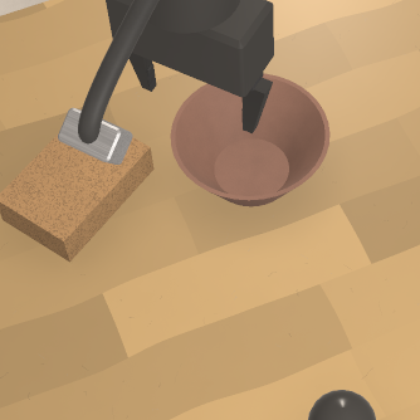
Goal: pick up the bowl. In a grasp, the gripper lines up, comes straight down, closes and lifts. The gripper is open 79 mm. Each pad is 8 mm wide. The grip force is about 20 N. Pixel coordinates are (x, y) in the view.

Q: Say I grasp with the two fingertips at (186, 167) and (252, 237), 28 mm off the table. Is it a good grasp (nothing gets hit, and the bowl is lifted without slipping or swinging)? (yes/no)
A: no
